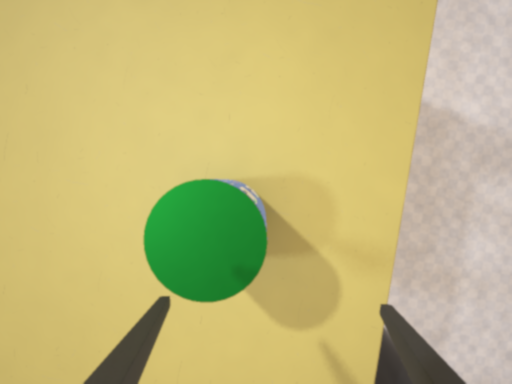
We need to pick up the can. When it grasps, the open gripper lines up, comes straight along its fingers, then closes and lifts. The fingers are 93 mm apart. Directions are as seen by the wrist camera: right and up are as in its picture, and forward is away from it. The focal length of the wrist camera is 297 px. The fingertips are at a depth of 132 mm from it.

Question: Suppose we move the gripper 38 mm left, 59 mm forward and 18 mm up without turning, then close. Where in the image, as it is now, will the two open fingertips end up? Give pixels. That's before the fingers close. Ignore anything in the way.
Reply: [138, 239] and [282, 243]

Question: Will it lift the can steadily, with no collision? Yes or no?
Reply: Yes

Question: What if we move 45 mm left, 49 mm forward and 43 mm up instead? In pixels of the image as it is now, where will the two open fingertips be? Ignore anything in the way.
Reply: [119, 200] and [271, 205]

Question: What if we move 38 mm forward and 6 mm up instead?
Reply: [189, 266] and [352, 271]

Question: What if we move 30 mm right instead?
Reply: [236, 300] and [447, 308]
